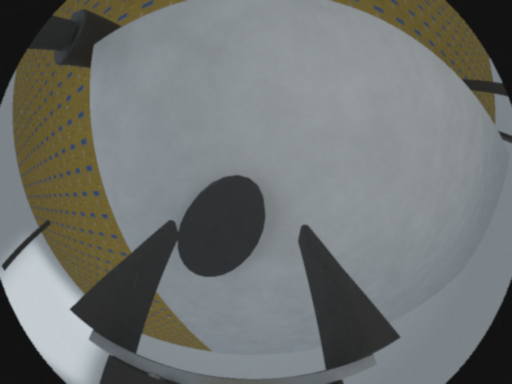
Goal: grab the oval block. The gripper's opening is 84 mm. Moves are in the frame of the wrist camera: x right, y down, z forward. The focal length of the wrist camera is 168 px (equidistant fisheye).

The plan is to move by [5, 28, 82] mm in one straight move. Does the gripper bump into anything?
Yes.

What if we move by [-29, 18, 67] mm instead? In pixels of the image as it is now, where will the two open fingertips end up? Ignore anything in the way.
[181, 231] and [256, 235]

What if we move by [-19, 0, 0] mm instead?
[155, 227] and [271, 234]

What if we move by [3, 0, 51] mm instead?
[202, 218] and [289, 220]

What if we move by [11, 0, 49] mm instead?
[209, 218] and [297, 220]

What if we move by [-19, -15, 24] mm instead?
[169, 204] and [268, 207]

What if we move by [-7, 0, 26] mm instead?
[183, 222] and [283, 225]
